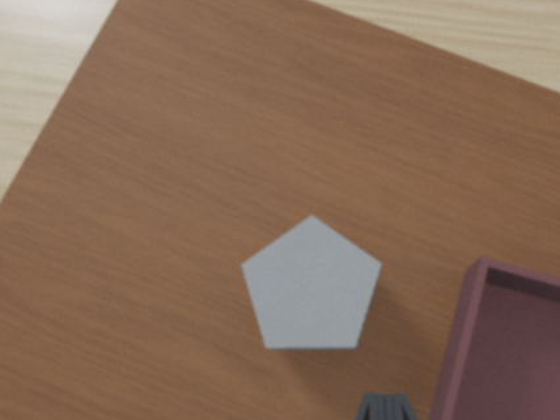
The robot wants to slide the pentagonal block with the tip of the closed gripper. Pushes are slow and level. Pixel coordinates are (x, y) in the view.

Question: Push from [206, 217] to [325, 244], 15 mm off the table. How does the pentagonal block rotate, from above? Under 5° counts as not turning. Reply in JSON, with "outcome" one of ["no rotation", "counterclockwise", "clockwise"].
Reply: {"outcome": "clockwise"}
